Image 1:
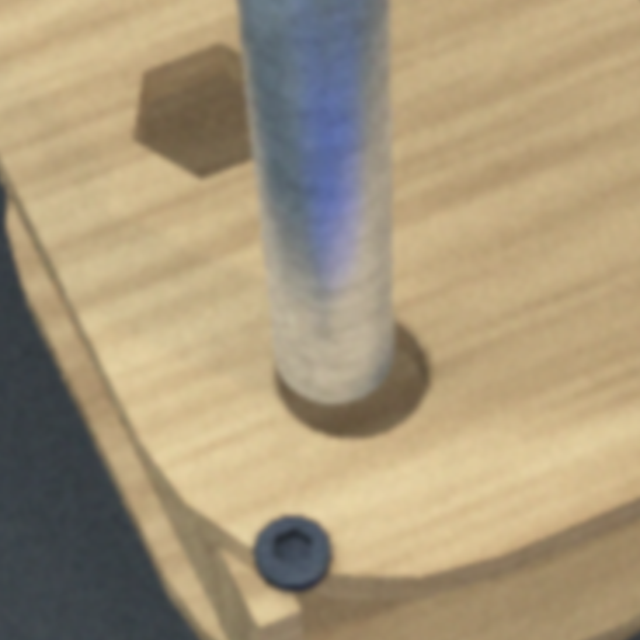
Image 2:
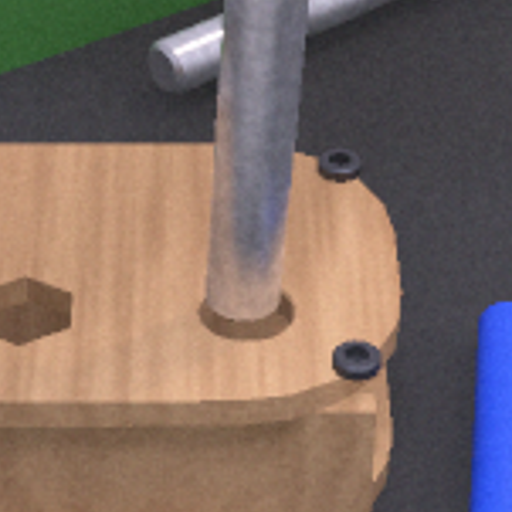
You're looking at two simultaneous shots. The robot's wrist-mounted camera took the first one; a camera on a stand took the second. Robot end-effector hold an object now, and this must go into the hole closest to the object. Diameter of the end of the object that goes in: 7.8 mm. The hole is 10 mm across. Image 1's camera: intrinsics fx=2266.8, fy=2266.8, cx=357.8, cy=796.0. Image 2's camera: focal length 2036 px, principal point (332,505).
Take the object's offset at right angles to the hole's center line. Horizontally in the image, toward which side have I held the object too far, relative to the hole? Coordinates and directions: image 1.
The left.

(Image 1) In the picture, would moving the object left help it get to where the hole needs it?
No

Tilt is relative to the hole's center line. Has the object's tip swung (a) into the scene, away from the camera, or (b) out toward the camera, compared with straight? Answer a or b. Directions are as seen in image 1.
a

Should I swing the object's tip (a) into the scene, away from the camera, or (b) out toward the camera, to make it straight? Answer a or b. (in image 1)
b

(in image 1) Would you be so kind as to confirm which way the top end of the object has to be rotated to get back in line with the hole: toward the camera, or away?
Away
